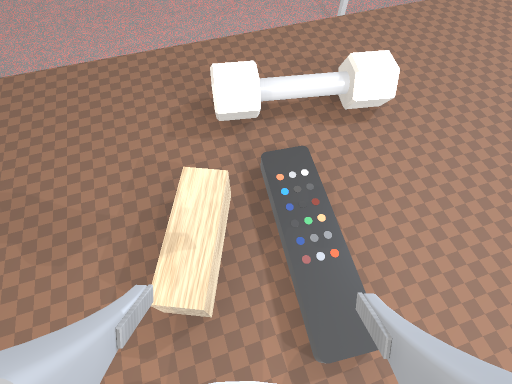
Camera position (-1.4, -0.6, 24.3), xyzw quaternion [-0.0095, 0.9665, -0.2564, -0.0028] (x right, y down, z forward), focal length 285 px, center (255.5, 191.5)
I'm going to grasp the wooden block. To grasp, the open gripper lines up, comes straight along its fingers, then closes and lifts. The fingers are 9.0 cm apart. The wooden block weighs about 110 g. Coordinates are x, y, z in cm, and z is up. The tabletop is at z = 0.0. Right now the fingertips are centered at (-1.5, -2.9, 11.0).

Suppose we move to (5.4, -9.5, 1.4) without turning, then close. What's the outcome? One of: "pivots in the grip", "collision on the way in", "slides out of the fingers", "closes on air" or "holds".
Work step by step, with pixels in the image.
Open fingertips: (122, 231) and (227, 235)
Their height above the table: 1.4 cm
Way in: clear.
The fingers overlap it by 4.0 cm from their tips.
Width at the pads: 3.8 cm
Once gripped, the pads press on it head-on.
Weight: about 110 g
Center of mass: (196, 238)
The pads can hold that.
Answer: holds
